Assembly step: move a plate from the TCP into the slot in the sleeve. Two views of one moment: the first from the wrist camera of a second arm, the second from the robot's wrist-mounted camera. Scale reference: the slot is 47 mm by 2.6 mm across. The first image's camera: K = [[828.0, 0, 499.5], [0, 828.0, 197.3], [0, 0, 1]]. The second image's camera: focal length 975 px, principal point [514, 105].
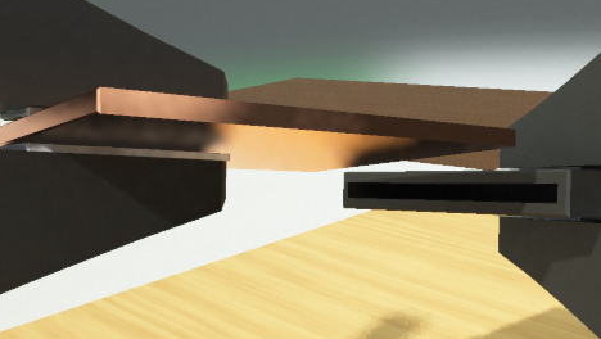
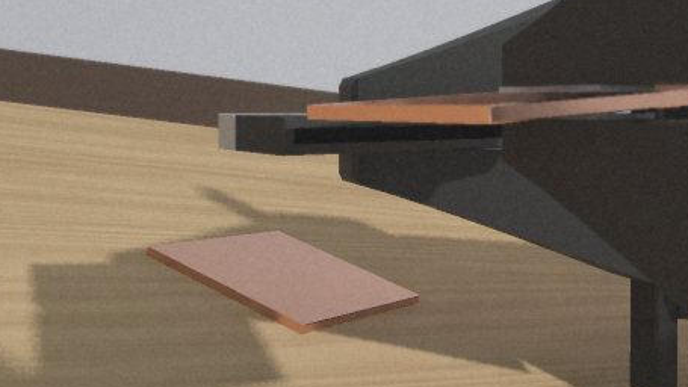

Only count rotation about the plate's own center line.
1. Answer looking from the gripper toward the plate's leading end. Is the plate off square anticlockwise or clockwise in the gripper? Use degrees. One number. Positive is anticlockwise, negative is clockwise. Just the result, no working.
4
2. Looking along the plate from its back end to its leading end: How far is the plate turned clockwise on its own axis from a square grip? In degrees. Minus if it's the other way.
-4
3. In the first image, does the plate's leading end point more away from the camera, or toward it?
away
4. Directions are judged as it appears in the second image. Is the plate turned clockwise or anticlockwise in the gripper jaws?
anticlockwise
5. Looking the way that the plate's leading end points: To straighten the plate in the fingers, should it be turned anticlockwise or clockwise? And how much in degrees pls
clockwise, 4°
